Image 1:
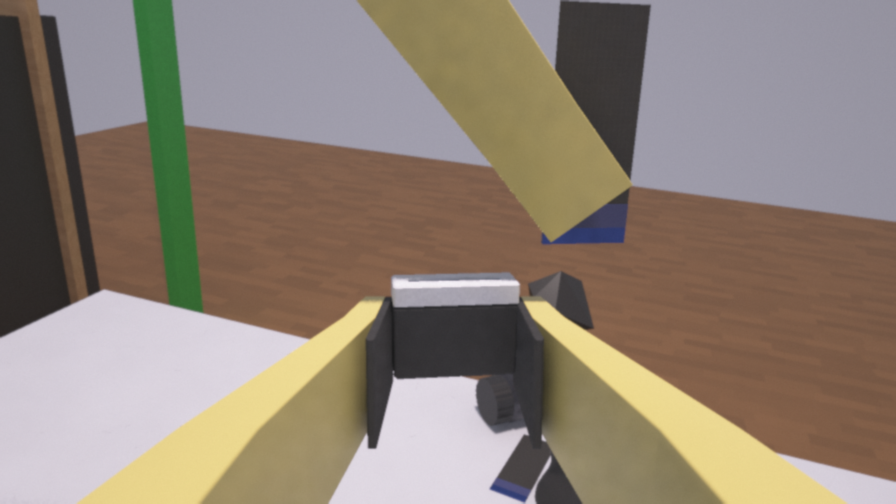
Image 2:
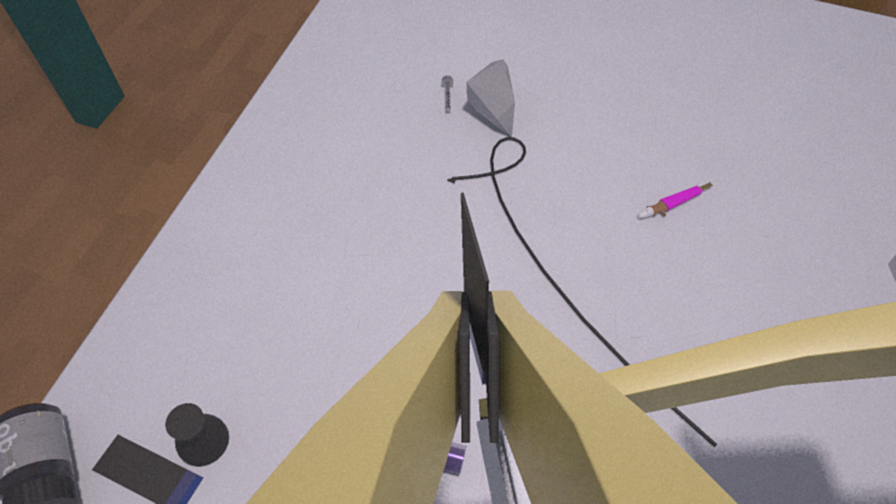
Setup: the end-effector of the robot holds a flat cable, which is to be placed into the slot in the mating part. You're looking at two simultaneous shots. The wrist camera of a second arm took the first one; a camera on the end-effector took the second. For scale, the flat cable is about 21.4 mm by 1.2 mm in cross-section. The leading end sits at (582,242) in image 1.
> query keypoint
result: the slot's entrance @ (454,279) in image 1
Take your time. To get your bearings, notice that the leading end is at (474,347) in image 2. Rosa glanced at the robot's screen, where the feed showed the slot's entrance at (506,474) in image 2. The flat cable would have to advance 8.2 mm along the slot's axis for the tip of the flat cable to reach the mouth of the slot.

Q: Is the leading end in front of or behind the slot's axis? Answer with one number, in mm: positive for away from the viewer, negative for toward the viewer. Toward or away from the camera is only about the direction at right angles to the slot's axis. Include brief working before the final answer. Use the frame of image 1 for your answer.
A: Leading end at (582,242), slot at (454,279)
Gap along the axis ≈ 8.2 mm
Pushed straight in, it lands at (580,274)
Its miss has a component of 10.6 px away from the viewer
Scale that way ≈ 1.11 px/mm
Offset = 10.6 / 1.11 = 9.5 mm
Answer: 9.5
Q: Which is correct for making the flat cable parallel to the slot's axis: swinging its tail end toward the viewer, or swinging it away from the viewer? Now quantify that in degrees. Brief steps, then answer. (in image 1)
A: Leading end at (582,242)
50 mm back along its center line: (603,32)
If it were straight, that would be at (596,32)
The difference has a component of 1.6 px toward the viewer
At about 0.61 px/mm, that's 1.6 / 0.61 = 2.6 mm
Its tail end leans asin(2.6 / 50) = 3° that way, so its leading end points away from the viewer
Answer: away, 3°
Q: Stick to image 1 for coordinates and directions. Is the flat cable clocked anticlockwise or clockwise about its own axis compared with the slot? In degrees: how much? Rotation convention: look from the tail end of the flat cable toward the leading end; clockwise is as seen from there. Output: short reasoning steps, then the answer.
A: Across its leading end, its midline runs from (541,243) to (622,242)
Matched to the slot, that would run from (541,243) to (623,242)
So it's rolled about 2° anticlockwise
Answer: anticlockwise, 2°
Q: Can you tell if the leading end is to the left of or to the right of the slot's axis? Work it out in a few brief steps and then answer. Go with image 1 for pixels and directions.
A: Leading end at (582,242), slot at (454,279)
Gap along the axis ≈ 8.2 mm
Pushed straight in, it lands at (580,274)
Its miss has a component of 125.6 px to the right
Scale that way ≈ 4.04 px/mm
Offset = 125.6 / 4.04 = 31.1 mm
Answer: right
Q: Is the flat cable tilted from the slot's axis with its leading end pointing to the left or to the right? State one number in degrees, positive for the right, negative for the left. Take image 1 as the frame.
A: -1
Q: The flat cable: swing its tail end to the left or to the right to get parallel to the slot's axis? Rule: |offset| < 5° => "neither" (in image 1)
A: neither
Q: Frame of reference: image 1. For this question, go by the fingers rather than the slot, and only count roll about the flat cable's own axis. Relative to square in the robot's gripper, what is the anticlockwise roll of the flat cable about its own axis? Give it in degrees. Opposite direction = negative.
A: 13
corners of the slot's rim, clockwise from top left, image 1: (408,278), (498,276), (500,279), (409,281)
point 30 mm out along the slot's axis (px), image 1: (457,155)
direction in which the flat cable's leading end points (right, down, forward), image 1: [-0.03, 0.95, 0.30]
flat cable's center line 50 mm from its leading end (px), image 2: (474,251)
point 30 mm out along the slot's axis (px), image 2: (504,445)
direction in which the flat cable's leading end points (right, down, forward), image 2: [0.04, 0.52, 0.85]
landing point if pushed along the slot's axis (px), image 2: (476,358)
